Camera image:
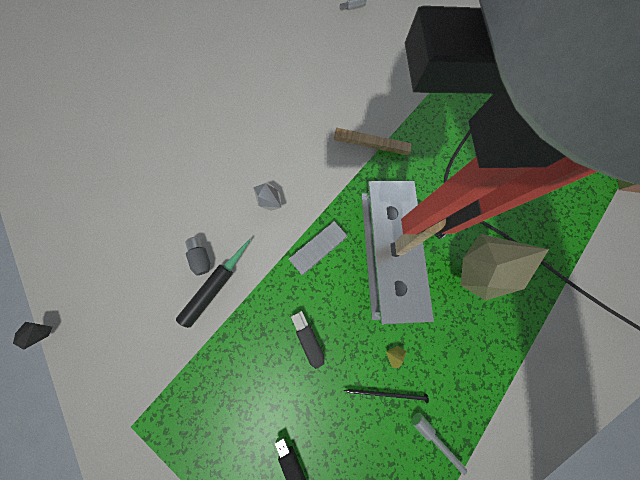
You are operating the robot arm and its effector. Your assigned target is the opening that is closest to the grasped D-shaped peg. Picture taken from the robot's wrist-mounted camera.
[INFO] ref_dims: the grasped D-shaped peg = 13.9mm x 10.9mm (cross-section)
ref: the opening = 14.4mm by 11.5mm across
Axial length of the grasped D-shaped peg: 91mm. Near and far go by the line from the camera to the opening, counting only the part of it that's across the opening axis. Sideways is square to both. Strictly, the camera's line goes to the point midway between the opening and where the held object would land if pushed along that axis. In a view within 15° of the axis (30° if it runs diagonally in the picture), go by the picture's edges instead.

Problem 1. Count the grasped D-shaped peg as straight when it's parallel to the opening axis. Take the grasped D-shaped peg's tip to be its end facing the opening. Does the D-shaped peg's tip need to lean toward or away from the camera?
It needs to lean toward the camera.
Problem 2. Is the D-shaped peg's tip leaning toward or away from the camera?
It's leaning away from the camera.
